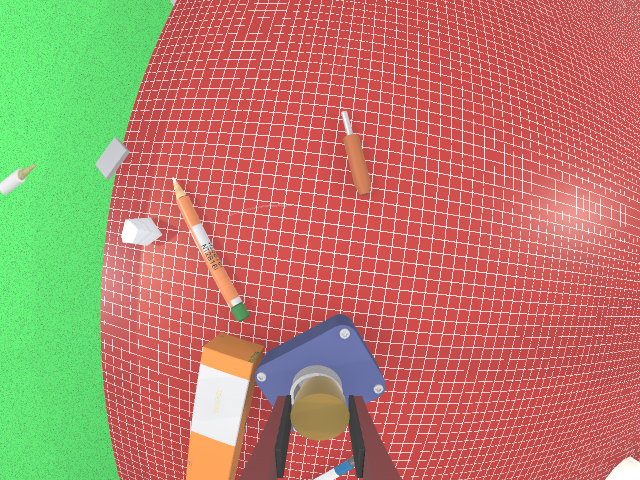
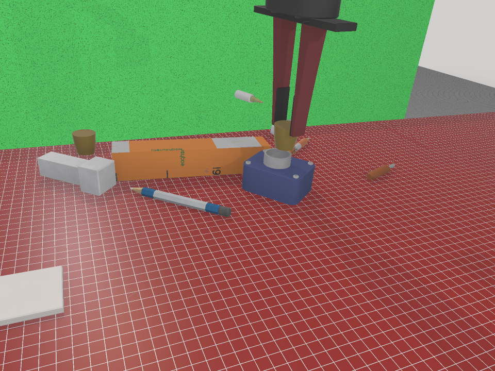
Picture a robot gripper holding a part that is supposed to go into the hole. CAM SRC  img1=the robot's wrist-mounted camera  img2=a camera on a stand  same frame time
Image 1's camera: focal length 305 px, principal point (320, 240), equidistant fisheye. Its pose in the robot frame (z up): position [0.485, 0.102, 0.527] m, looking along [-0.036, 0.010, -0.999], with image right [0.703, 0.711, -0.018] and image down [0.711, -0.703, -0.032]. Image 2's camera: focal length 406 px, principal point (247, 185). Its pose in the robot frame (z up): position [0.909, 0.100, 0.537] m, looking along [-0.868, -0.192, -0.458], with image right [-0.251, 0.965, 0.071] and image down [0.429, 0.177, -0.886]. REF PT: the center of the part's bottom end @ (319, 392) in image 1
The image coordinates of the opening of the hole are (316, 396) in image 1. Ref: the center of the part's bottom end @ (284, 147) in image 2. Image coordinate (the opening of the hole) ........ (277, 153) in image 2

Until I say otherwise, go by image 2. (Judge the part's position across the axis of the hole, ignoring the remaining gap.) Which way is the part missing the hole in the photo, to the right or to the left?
It's missing it to the right.
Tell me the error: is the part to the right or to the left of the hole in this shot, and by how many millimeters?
To the right, 5.8 millimeters
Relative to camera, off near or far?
Far
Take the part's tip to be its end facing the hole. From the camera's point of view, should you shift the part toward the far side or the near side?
The near side
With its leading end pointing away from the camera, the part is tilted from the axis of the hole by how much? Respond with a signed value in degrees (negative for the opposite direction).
1.9
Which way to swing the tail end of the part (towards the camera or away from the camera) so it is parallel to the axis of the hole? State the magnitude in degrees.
Away, 1.9°
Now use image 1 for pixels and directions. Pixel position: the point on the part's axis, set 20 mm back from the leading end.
(319, 413)
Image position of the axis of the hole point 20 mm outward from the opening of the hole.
(315, 415)
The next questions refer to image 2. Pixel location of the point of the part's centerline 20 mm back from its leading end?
(286, 128)
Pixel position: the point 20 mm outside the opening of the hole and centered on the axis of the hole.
(280, 134)
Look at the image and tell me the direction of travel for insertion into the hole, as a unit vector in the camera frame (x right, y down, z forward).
[-0.07, 0.89, 0.46]
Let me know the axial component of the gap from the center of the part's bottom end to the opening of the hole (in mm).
6.8 mm
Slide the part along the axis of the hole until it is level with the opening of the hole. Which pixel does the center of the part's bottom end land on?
(283, 153)
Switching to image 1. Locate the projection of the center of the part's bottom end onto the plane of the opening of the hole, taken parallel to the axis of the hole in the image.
(320, 386)
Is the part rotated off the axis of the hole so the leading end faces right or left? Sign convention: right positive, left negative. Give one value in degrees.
-1.1
